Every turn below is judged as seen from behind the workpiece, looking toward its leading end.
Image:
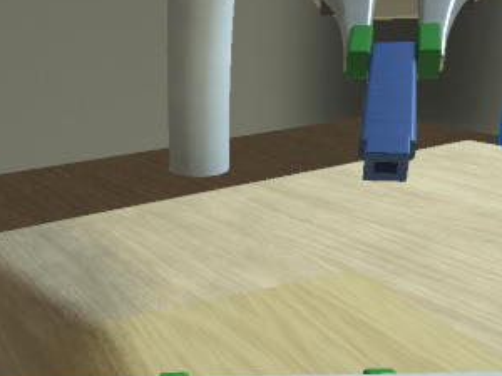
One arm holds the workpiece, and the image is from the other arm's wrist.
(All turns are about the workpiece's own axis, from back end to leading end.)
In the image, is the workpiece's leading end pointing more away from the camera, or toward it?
toward
